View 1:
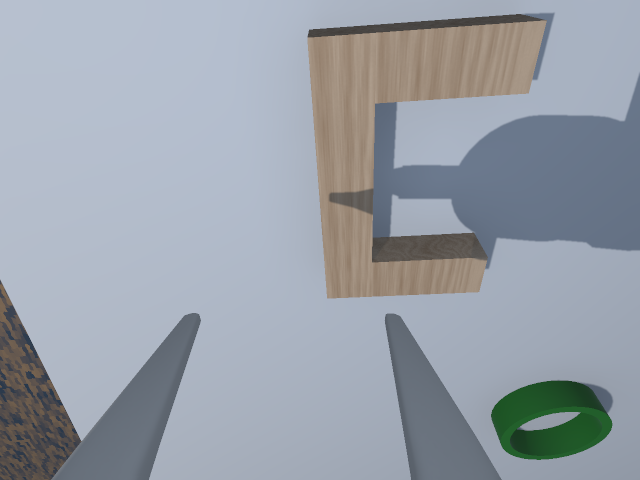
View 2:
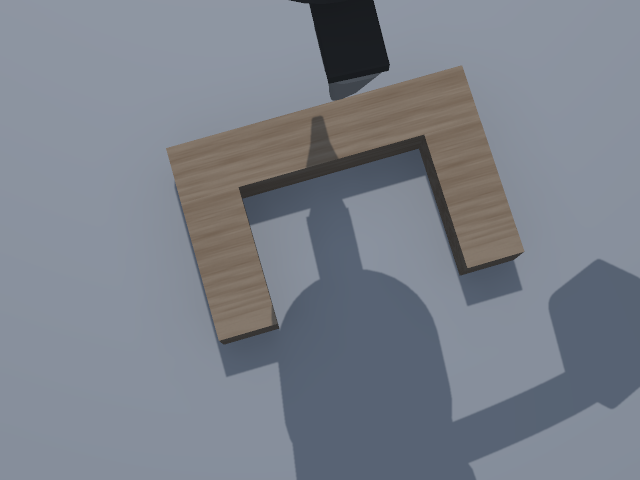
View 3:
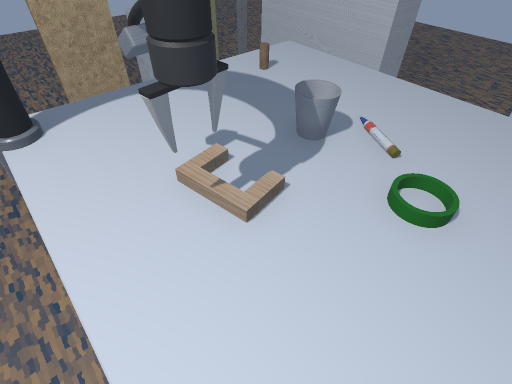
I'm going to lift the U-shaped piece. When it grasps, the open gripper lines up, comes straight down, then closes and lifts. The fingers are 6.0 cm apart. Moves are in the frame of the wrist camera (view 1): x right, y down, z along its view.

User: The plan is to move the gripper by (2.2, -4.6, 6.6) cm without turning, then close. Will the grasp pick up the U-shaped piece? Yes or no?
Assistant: No
